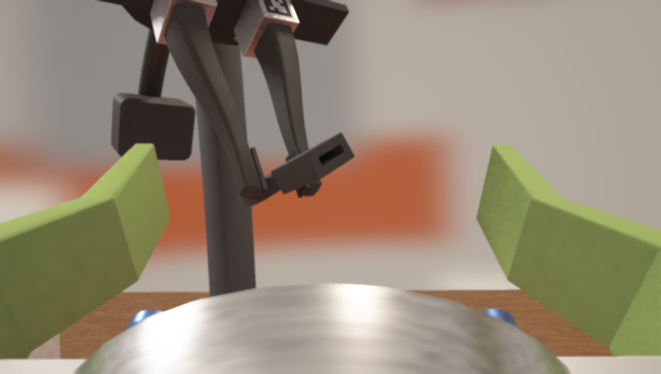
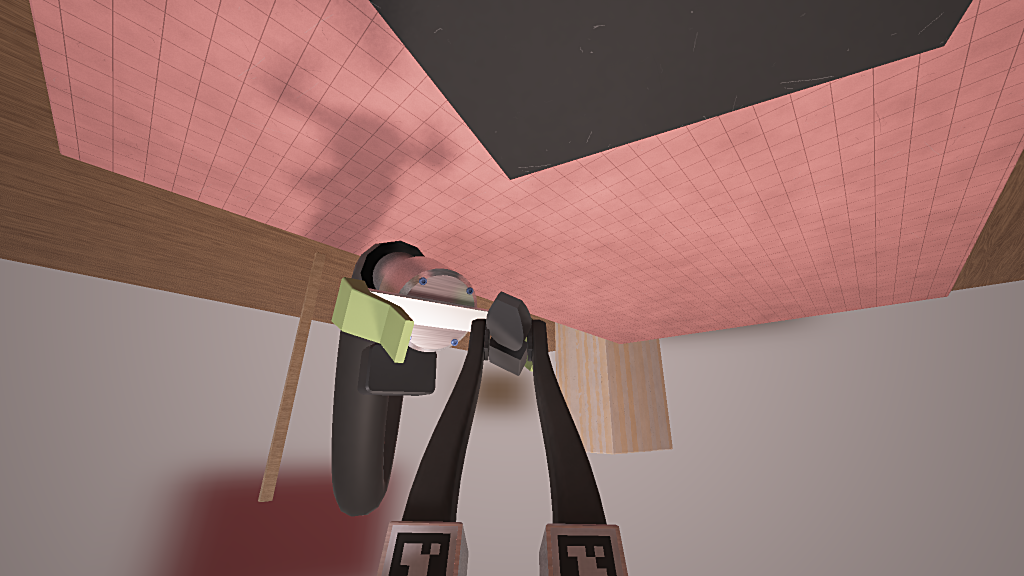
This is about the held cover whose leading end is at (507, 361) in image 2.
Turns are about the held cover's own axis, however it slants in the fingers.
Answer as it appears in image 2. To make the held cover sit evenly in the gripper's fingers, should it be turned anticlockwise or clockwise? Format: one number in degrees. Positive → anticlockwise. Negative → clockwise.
26
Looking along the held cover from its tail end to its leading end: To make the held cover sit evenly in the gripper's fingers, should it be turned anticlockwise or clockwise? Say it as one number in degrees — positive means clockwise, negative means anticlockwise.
-26
